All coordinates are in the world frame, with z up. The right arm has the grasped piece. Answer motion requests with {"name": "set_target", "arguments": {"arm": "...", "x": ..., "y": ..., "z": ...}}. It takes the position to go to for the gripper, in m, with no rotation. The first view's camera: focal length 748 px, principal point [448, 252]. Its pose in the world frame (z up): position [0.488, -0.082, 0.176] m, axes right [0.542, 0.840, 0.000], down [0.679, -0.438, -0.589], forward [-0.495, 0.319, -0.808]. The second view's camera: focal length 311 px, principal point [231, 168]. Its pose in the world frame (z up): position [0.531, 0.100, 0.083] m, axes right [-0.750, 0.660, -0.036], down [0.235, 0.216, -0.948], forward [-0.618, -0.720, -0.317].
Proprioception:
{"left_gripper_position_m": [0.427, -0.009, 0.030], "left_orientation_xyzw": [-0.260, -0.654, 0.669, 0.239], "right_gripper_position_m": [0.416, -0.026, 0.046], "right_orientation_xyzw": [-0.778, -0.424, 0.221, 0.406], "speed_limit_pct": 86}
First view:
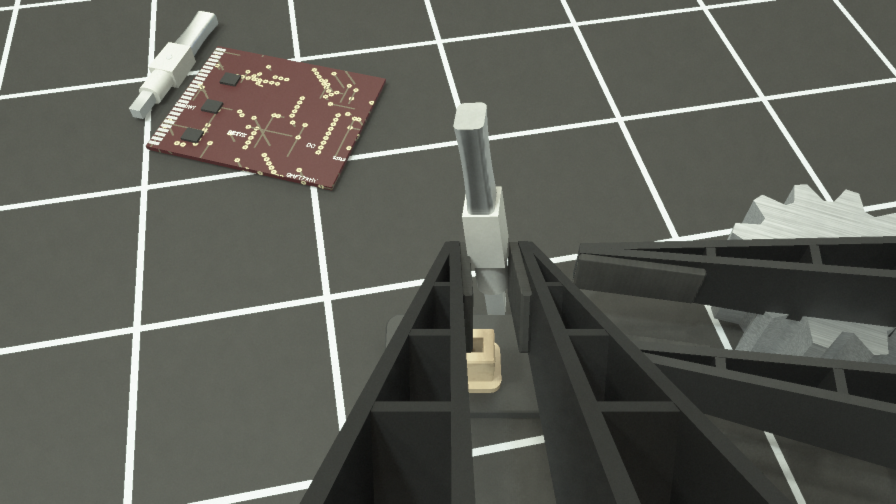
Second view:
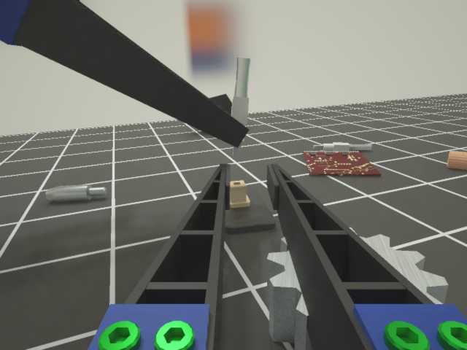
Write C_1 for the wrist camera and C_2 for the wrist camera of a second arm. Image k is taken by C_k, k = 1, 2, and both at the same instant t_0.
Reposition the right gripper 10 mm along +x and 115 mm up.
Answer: {"name": "set_target", "arguments": {"arm": "right", "x": 0.426, "y": -0.026, "z": 0.161}}
